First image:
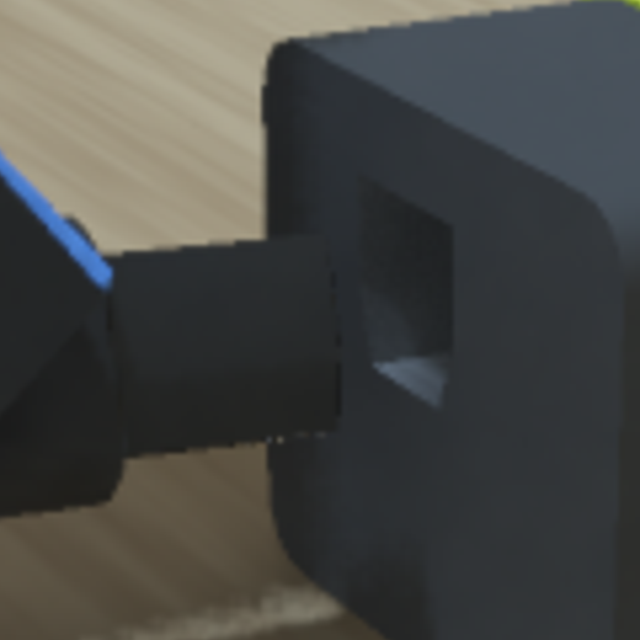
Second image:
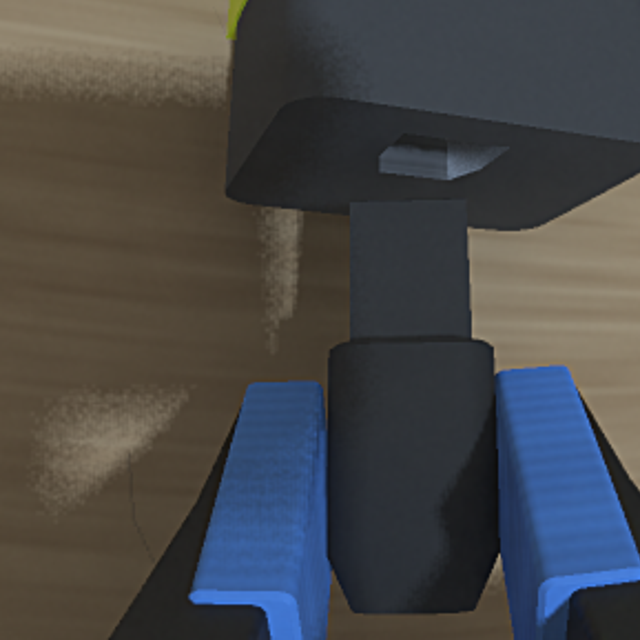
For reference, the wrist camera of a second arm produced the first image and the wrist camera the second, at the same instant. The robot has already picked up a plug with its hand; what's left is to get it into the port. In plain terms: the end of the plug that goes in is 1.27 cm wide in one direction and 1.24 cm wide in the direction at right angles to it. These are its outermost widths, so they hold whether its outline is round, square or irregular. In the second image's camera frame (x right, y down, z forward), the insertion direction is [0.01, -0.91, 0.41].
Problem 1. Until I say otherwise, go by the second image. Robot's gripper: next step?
Tilt the plug's back end 3 deg away from the camera, pivoting on its tip. Turn it 23 deg clockwise, as seen from its back end. Move the plug 3.3 mm right and 1.6 mm toward the camera. Then push it straight in.

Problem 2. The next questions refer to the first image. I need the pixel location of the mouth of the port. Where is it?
(405, 294)

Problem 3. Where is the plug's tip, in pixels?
(299, 340)

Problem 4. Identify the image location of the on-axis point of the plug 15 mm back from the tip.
(84, 363)

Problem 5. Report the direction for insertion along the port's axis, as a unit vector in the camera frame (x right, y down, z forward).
[0.88, -0.20, 0.43]

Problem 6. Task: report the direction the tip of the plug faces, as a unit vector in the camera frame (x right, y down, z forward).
[0.88, -0.15, 0.44]

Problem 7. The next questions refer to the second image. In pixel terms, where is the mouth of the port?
(435, 159)

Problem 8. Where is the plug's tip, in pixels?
(408, 217)

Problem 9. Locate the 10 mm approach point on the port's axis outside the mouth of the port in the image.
(437, 242)

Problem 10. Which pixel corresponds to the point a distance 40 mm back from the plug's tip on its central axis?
(413, 569)

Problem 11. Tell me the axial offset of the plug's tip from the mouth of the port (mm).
6.5 mm

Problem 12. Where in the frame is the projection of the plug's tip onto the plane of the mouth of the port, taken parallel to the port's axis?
(407, 164)

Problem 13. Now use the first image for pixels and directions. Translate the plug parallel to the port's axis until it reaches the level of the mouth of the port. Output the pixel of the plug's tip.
(388, 324)
